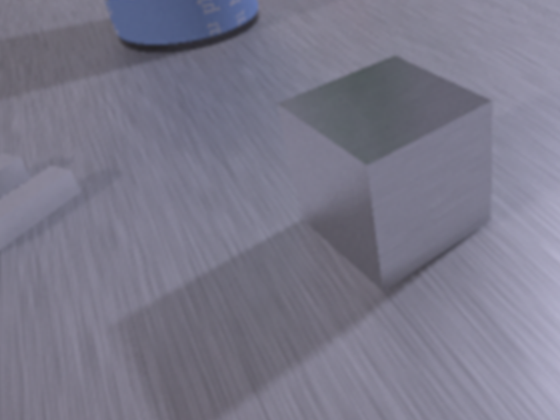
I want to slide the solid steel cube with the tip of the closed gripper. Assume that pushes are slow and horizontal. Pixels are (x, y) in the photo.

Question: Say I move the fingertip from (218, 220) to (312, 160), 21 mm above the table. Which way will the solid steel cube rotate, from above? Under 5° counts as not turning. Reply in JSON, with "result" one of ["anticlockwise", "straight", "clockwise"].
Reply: {"result": "clockwise"}
